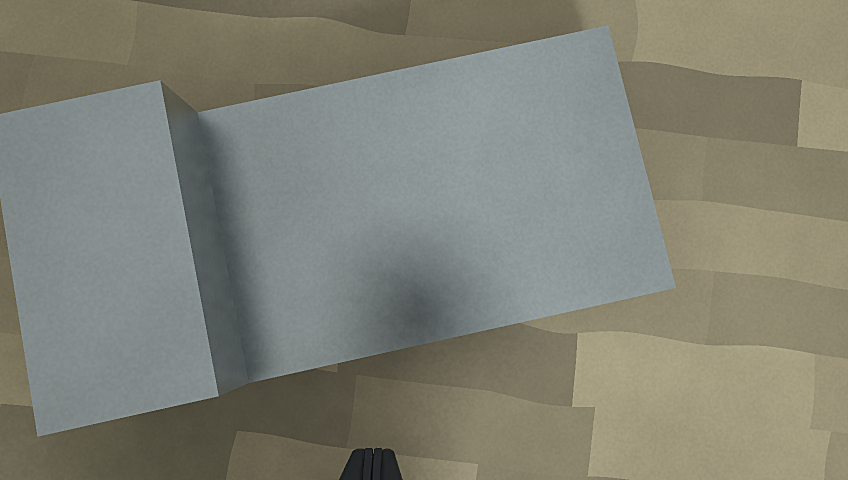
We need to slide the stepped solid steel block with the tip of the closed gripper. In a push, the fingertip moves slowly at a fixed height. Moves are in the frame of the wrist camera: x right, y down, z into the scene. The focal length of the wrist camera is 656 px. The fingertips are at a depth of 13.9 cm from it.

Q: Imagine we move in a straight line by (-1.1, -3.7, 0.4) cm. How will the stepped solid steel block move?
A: It slides along with almost no turn.

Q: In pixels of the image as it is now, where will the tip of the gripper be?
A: (326, 279)

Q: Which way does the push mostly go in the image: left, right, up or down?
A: up
